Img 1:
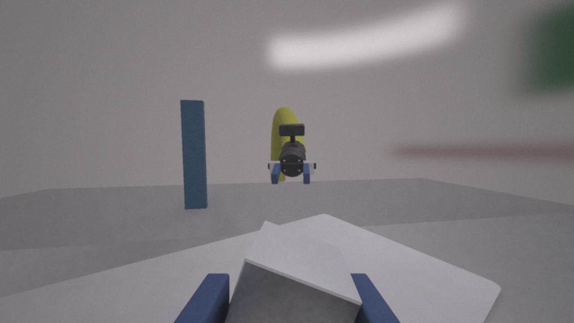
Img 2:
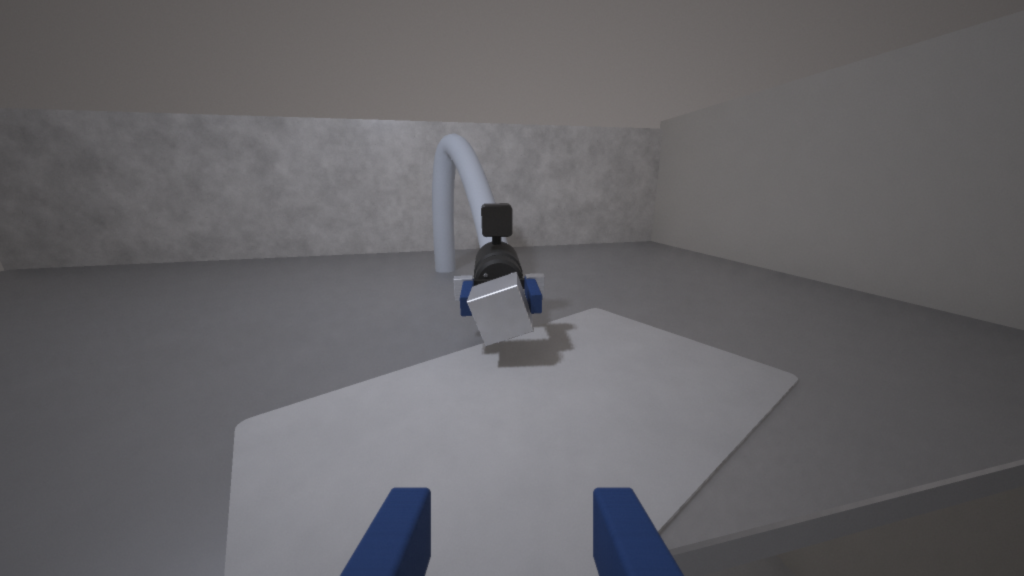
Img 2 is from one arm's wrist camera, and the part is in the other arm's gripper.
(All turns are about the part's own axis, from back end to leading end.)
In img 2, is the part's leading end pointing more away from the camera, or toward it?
Toward
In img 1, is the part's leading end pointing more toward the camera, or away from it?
Away
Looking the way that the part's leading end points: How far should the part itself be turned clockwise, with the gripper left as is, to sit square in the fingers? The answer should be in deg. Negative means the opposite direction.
-19
